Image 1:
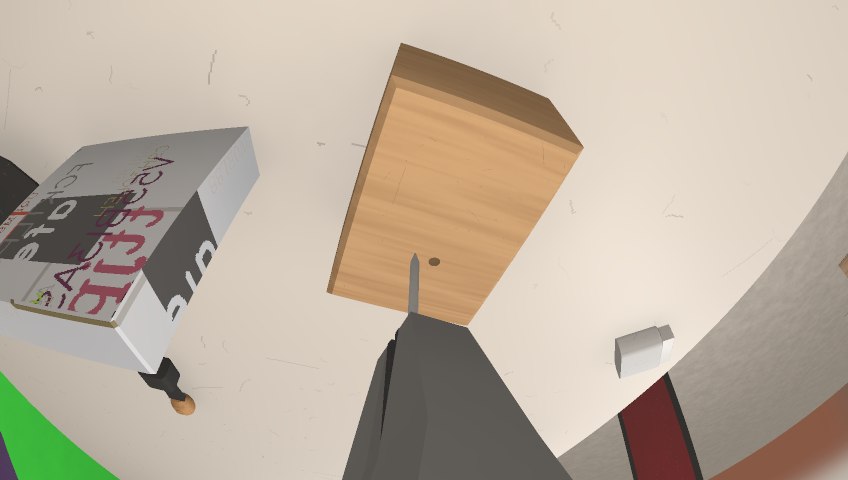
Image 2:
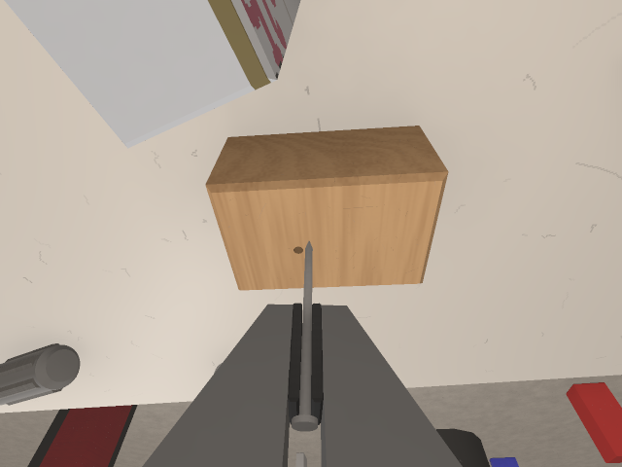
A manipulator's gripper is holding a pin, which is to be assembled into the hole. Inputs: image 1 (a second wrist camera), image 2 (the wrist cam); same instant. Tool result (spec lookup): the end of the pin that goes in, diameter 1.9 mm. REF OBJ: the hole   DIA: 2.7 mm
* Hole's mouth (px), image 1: (434, 261)
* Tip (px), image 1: (415, 253)
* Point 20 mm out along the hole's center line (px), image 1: (435, 332)
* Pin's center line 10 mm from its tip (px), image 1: (413, 287)
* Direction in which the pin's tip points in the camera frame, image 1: [0.01, -0.65, 0.76]
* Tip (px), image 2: (309, 241)
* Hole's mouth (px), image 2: (298, 250)
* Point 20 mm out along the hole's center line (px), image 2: (295, 308)
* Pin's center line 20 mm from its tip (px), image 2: (307, 302)
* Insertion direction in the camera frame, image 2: [0.01, -0.64, 0.76]
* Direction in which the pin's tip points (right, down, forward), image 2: [0.01, -0.64, 0.77]
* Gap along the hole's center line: 3 mm
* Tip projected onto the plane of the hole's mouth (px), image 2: (309, 234)
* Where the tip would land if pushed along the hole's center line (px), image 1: (415, 244)

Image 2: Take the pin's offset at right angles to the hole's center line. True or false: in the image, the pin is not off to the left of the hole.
True

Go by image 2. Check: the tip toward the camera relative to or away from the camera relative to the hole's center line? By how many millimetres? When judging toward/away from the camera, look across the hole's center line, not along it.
Toward, 6 mm

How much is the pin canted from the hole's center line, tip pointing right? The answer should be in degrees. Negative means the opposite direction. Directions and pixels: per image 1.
0
